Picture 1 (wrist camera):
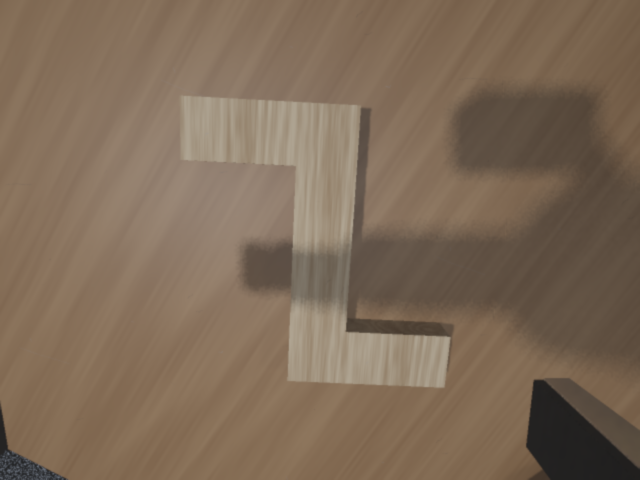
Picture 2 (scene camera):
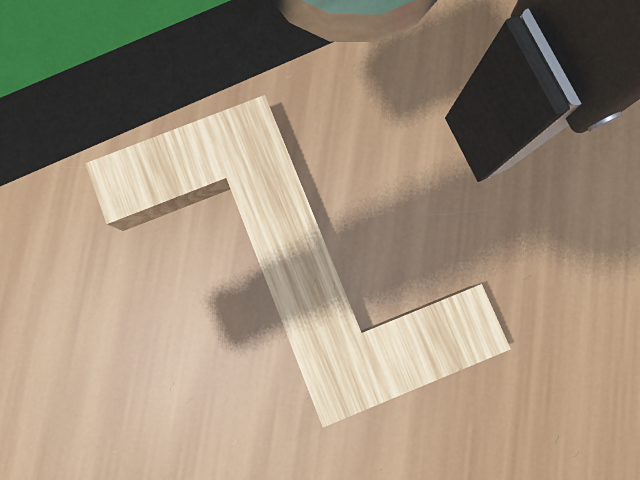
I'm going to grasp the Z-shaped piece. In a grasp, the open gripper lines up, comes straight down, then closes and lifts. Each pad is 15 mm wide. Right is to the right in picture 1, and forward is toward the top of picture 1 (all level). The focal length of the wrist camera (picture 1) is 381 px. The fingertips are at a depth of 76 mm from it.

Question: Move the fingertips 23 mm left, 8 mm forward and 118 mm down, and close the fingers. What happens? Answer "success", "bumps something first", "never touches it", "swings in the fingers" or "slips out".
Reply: success

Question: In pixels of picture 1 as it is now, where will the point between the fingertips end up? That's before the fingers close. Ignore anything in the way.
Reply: (251, 250)

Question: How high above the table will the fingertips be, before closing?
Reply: 10 mm
